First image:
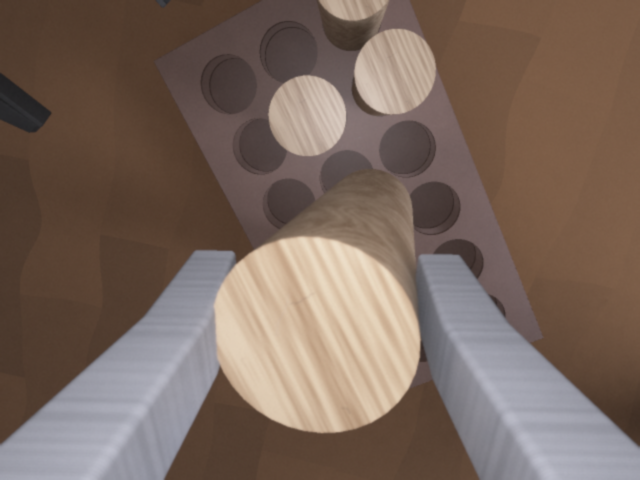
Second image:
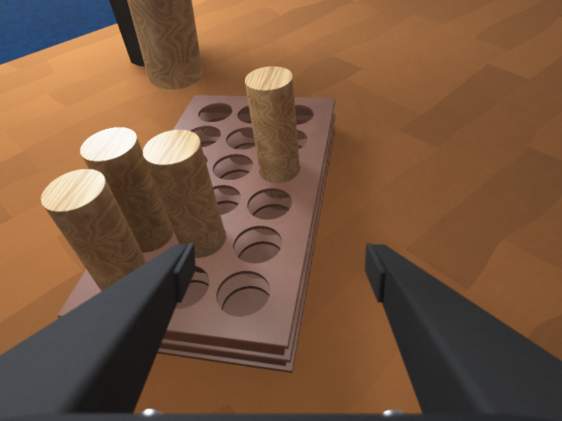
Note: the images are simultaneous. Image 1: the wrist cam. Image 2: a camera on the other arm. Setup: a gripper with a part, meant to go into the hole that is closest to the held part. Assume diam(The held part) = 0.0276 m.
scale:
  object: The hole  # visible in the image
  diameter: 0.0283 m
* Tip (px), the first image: (369, 210)
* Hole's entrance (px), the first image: (346, 178)
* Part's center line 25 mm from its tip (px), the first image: (362, 226)
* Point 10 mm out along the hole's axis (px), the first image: (346, 180)
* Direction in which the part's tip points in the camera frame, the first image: [0.19, -0.24, 0.95]
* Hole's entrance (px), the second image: (219, 199)
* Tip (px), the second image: (175, 73)
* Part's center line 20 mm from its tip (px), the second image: (167, 36)
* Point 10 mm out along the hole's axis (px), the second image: (215, 188)
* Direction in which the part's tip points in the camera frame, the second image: [-0.01, 0.64, 0.77]
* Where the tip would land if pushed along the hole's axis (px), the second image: (210, 195)
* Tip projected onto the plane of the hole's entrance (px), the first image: (361, 177)
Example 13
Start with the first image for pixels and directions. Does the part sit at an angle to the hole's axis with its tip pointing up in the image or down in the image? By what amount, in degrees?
1° down
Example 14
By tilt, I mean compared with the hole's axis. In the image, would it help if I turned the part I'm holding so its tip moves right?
No
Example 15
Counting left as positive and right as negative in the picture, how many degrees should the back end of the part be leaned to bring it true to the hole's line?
-7°
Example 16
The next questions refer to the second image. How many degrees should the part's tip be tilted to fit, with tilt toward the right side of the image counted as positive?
4°
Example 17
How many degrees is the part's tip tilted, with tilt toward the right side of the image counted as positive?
-4°
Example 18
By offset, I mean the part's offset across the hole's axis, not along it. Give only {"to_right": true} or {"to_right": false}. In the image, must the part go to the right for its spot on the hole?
{"to_right": true}
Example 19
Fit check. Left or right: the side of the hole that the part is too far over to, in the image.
Left
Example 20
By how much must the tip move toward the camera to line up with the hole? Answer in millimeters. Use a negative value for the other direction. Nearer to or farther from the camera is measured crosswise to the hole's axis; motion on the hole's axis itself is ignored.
6
